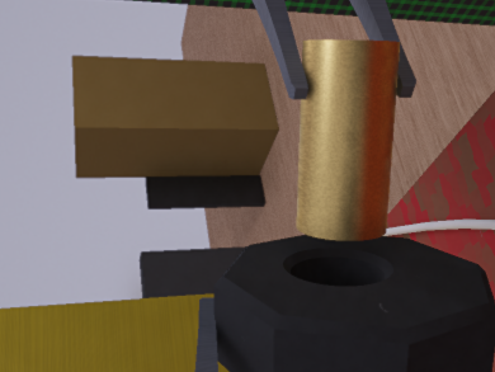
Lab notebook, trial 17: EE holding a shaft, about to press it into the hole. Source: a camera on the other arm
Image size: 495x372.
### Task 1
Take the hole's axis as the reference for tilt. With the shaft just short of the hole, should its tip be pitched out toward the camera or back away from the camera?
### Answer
Back away from the camera
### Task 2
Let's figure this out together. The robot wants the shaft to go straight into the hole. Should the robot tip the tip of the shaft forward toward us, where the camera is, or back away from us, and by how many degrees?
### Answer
Back away from us, 2 degrees.
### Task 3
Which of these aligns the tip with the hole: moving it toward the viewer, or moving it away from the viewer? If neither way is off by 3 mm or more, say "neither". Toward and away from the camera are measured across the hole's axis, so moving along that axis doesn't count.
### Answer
toward
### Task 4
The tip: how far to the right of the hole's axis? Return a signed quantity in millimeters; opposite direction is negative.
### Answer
0.4
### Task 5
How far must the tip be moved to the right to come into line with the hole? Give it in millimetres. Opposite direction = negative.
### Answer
-0.4
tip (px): [341, 228]
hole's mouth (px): [337, 265]
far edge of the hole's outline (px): [338, 250]
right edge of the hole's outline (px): [385, 268]
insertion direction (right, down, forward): [-0.01, 0.96, 0.27]
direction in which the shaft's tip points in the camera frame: [-0.02, 0.97, 0.25]
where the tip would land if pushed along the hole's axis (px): [339, 255]
